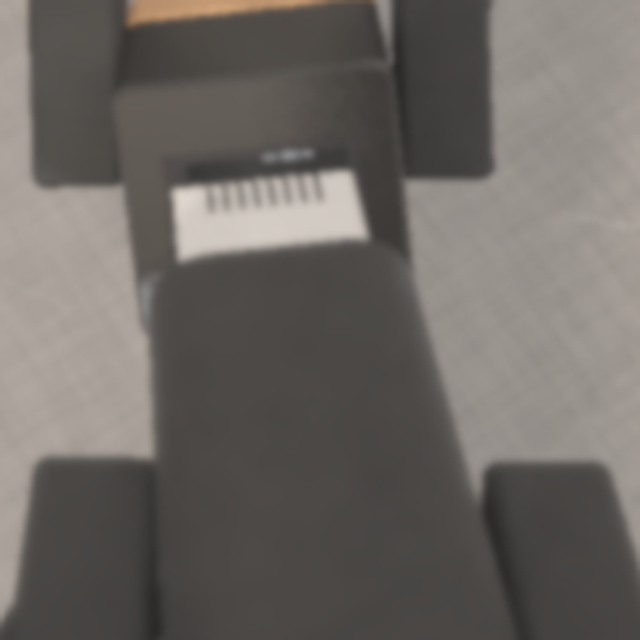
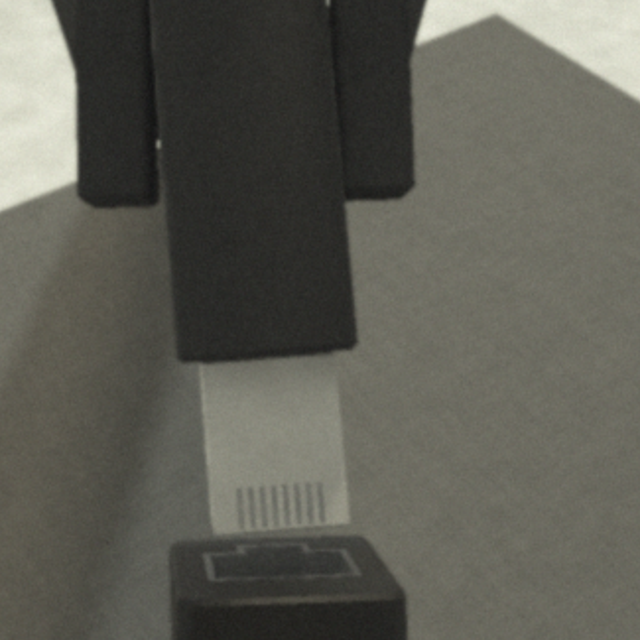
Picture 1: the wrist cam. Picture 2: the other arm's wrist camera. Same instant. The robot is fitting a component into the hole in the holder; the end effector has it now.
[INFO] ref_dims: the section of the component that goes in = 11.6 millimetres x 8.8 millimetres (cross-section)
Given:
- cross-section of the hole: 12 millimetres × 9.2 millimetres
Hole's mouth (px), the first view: (265, 204)
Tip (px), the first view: (266, 223)
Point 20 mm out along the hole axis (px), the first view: (269, 328)
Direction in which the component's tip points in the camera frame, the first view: [-0.03, -0.31, 0.95]
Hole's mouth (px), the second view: (279, 564)
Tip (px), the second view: (279, 526)
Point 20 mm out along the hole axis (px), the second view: (275, 339)
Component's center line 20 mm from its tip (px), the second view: (260, 301)
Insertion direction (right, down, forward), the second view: [0.02, 1.00, 0.02]
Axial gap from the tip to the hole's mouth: 3.4 mm
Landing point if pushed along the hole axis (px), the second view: (279, 564)
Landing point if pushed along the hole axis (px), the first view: (265, 204)

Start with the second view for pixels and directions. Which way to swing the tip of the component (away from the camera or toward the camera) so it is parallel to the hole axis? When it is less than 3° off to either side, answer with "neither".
Away

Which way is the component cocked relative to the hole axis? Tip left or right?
Right

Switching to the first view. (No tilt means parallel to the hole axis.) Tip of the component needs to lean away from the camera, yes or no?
Yes

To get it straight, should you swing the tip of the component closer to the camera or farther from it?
farther

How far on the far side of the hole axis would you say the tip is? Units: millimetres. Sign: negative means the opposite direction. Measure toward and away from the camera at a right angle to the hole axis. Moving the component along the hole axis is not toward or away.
0.0
